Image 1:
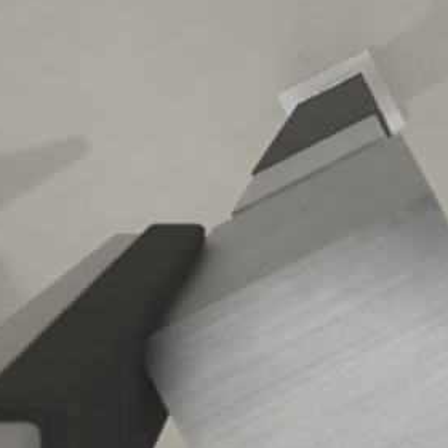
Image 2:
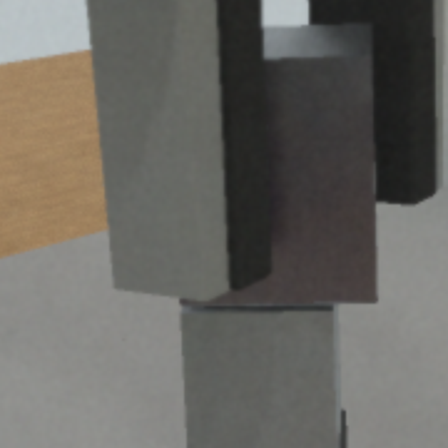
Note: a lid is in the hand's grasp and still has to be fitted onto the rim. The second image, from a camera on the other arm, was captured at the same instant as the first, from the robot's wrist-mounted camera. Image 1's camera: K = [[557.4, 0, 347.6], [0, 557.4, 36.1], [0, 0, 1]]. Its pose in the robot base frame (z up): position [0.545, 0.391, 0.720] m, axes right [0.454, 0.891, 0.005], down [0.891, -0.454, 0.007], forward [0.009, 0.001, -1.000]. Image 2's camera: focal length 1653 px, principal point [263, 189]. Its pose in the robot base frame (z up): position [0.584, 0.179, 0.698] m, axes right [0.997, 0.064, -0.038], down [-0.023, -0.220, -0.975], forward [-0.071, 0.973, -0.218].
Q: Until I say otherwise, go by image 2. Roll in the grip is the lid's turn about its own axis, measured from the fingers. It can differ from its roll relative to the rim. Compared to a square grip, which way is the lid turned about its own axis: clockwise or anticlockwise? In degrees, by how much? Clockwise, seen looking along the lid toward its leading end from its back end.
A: 27.3 deg anticlockwise

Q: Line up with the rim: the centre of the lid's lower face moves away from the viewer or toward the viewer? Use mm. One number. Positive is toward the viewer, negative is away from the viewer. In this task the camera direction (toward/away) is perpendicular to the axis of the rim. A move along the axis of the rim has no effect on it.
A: 0

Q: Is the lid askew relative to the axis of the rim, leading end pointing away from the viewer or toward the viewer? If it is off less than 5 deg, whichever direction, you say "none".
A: none

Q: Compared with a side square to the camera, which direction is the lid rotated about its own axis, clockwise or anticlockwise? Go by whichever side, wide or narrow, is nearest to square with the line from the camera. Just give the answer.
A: Clockwise

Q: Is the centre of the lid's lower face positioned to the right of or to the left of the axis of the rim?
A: Right

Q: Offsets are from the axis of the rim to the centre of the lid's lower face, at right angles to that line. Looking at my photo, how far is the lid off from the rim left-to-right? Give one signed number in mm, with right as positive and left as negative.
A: +3 mm

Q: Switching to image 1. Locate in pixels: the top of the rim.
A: [335, 231]

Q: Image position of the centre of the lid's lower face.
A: [344, 253]

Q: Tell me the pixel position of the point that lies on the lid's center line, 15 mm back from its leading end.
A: [344, 306]

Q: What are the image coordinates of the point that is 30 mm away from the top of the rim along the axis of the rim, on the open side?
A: [329, 354]

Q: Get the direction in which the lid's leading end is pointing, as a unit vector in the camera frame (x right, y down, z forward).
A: [0.00, -0.01, 1.00]

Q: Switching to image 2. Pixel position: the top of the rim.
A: [262, 283]

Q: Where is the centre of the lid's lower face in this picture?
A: [284, 272]

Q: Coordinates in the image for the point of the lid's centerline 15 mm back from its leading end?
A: [280, 154]

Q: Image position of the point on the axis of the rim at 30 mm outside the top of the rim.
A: [253, 44]

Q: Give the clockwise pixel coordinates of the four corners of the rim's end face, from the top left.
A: [200, 260], [337, 257], [332, 310], [180, 313]

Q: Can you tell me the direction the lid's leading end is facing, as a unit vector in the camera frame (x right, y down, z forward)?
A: [0.04, 0.98, 0.22]

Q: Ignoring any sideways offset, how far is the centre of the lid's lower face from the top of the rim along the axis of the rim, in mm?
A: 1 mm

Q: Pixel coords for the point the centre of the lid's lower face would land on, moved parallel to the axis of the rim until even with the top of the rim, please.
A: [285, 283]

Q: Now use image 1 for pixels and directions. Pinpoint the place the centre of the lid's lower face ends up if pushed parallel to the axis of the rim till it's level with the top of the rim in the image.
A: [344, 249]

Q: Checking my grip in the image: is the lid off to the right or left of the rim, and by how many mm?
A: Right, 1 mm

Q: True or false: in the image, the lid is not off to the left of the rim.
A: True

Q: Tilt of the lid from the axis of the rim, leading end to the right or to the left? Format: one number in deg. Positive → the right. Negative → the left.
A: 0.0
